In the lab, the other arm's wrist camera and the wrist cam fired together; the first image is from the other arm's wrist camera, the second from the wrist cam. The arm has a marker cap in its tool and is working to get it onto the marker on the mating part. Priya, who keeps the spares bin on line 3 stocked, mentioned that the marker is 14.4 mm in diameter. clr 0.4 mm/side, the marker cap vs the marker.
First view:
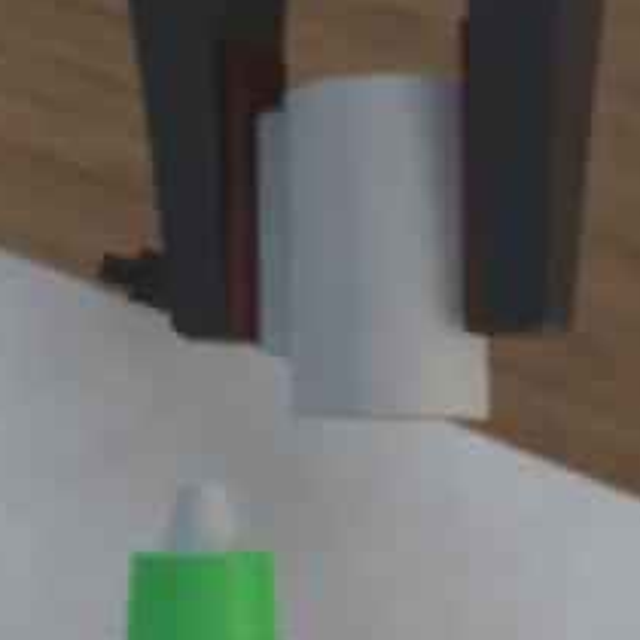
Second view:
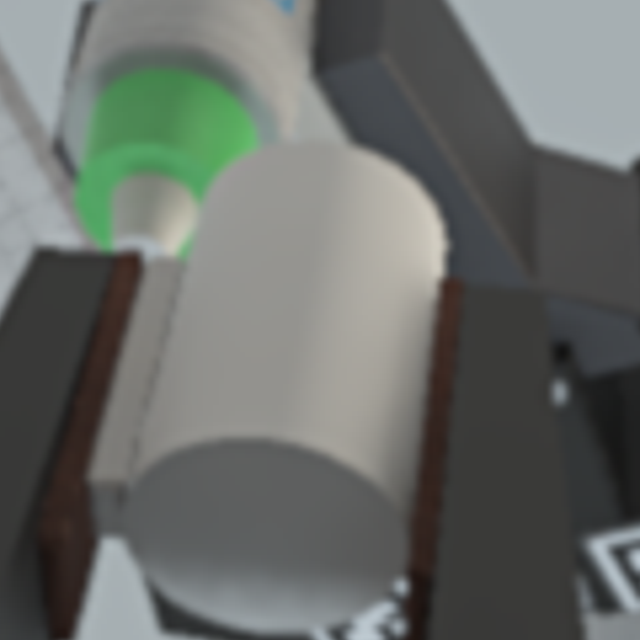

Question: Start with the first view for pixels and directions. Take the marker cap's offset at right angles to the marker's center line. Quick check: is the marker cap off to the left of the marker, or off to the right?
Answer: It's off to the right.
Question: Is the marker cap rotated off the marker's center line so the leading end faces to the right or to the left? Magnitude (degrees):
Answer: 0 deg
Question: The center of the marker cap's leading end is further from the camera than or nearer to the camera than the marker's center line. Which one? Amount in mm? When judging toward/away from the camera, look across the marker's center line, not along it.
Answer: 2.1 mm further
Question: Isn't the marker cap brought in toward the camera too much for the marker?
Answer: No
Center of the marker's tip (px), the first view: (201, 483)
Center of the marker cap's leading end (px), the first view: (387, 418)
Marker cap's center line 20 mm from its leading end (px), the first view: (385, 203)
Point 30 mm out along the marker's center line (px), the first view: (201, 157)
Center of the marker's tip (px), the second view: (140, 257)
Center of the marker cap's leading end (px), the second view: (321, 238)
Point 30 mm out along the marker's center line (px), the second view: (64, 535)
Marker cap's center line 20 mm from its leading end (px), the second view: (285, 427)
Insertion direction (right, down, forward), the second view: [0.08, -0.70, 0.71]
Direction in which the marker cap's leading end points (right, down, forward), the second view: [0.08, -0.70, 0.71]
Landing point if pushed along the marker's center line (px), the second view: (329, 188)
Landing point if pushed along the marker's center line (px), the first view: (387, 483)
